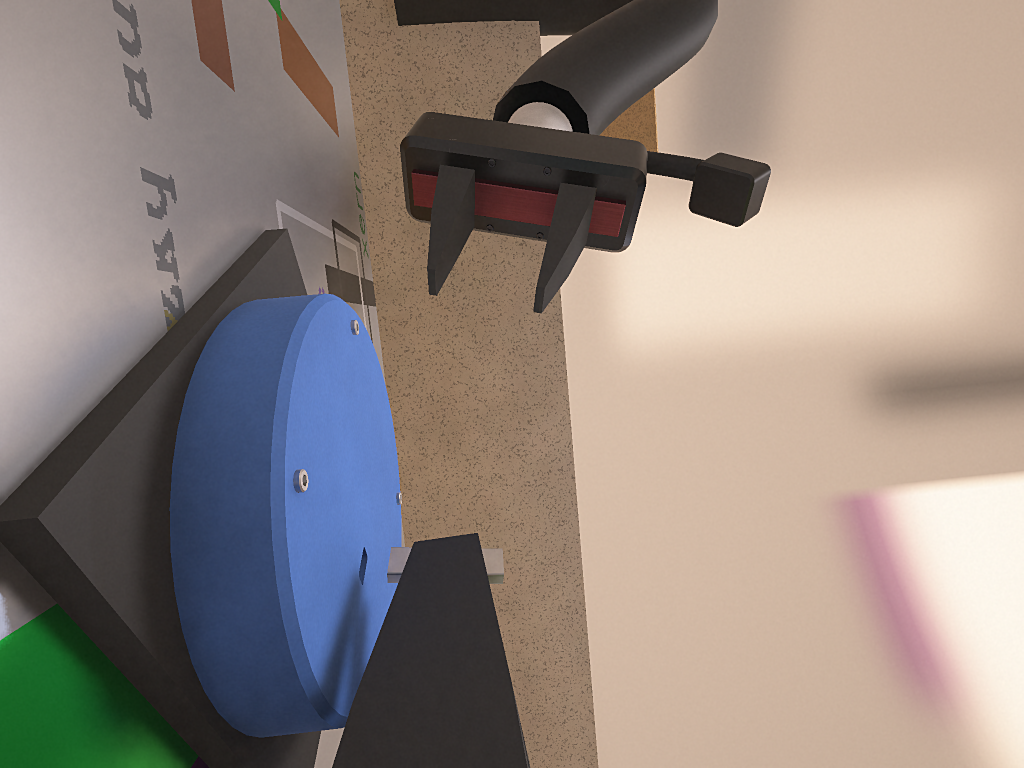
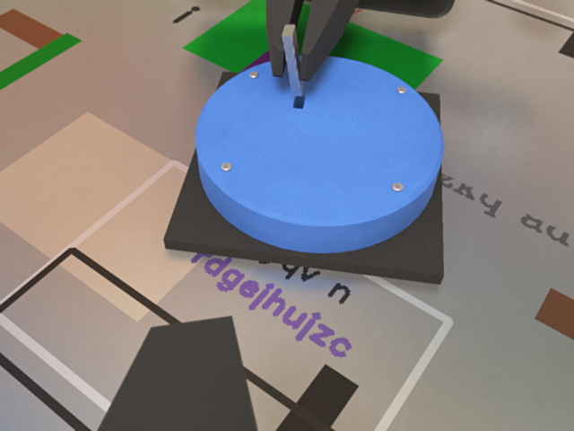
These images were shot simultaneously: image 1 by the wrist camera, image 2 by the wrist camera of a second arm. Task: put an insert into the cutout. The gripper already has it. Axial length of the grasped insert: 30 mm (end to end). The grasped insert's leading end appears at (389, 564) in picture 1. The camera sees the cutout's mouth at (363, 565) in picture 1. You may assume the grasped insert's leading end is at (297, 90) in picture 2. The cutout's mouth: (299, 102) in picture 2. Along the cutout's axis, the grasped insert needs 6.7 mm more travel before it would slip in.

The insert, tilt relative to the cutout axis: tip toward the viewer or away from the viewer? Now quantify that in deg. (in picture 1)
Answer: Toward, 7°

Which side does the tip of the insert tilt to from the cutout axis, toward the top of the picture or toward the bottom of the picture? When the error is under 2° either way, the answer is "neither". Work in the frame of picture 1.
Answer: Up

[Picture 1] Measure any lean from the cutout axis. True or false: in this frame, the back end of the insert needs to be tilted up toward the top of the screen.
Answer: True

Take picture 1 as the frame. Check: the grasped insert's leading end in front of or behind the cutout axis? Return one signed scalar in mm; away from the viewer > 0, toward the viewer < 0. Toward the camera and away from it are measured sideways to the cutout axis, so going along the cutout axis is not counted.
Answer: 0.6

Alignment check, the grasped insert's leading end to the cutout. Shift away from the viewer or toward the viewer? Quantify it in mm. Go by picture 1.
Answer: Toward, 0.6 mm

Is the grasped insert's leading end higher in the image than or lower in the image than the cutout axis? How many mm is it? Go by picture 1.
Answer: Lower, 0.4 mm
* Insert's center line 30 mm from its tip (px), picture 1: (502, 565)
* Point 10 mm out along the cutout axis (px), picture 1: (401, 561)
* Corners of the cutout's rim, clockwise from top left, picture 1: (363, 545), (367, 557), (362, 586), (358, 574)
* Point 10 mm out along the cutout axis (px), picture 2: (299, 84)
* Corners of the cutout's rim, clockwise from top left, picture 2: (295, 95), (305, 96), (303, 109), (292, 108)
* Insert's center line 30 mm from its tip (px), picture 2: (288, 30)
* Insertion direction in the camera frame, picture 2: [-0.02, 0.64, 0.77]
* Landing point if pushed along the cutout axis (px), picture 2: (297, 101)
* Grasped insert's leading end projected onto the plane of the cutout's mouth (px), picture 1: (364, 567)

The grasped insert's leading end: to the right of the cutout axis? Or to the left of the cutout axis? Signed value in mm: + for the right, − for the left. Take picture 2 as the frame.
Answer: -0.8

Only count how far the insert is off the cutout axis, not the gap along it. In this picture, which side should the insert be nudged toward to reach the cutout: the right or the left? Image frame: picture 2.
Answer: It should be nudged toward the right.
